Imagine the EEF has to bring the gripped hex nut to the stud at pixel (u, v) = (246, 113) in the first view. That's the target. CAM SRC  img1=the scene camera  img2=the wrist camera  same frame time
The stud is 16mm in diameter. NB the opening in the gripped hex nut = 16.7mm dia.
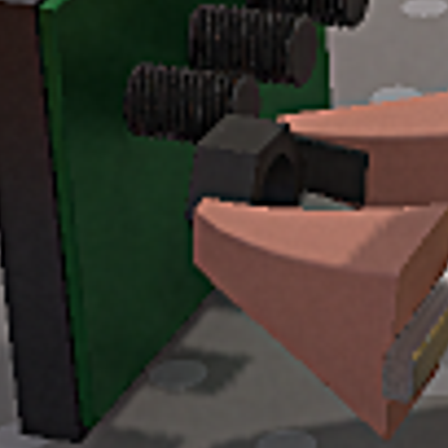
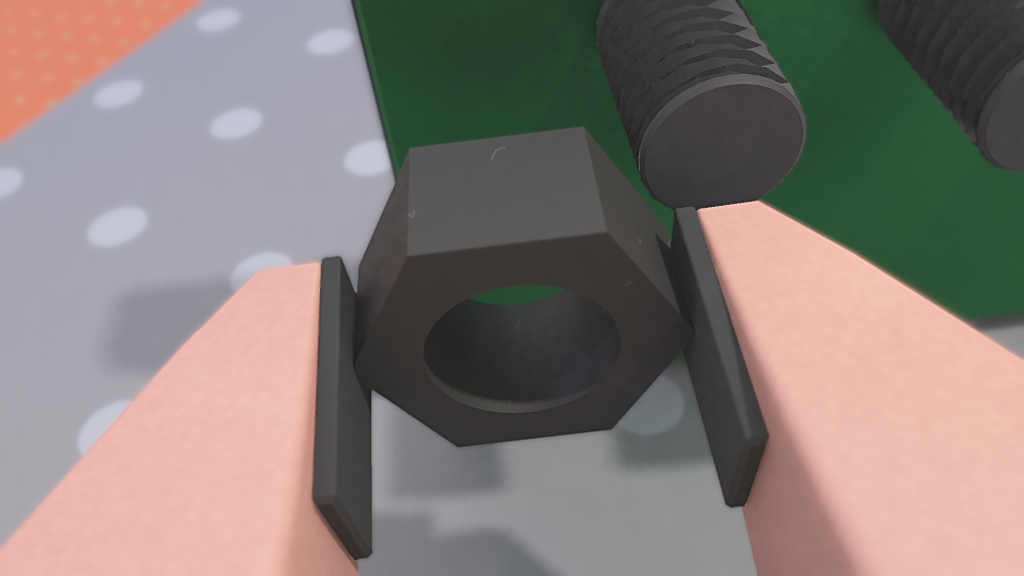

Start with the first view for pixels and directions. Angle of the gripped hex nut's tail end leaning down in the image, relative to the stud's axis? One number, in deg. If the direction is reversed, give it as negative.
1

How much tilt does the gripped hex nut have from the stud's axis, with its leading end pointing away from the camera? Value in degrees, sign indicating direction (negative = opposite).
1

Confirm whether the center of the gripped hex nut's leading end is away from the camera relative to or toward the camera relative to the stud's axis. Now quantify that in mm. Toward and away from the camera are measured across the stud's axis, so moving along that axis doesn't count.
14.6 mm toward

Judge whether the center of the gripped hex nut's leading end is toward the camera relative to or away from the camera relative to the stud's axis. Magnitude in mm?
14.6 mm toward

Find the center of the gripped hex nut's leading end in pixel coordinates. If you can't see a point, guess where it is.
(215,185)

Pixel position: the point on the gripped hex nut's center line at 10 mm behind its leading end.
(260,192)

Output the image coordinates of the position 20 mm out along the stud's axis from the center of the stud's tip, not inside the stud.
(337,125)

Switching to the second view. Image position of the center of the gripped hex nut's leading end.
(511,244)

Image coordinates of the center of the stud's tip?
(723,153)

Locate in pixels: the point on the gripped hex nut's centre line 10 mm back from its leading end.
(519,322)

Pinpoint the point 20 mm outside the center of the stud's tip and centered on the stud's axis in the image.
(797,314)

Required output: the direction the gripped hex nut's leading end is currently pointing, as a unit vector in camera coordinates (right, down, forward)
[-0.07, -0.72, 0.70]

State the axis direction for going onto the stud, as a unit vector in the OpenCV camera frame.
[-0.10, -0.71, 0.70]

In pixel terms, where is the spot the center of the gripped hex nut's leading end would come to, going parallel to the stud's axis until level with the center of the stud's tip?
(510,236)

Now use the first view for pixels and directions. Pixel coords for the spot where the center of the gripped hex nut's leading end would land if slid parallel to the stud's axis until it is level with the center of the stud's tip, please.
(209,184)

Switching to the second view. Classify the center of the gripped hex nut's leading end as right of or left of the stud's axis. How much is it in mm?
21.2 mm left

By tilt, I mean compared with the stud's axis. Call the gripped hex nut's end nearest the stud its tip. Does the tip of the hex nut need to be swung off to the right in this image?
No.

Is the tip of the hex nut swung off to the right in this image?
Yes.
